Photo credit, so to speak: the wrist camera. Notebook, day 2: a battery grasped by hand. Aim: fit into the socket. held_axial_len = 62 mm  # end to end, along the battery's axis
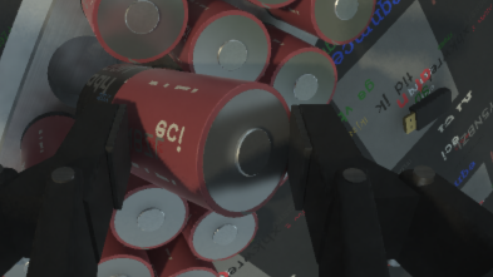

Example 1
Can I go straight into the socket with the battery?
Not yet. Tilt the battery's tail end 23 deg to the left and 5 deg further from the camera, pivoting on its tip. Shift the battery 6.6 mm to the left. Then guide it straight in.
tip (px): (119,112)
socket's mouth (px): (85,73)
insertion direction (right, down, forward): [-0.34, -0.34, 0.88]
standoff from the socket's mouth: 50.1 mm
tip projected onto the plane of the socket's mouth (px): (99,67)
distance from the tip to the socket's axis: 6.6 mm
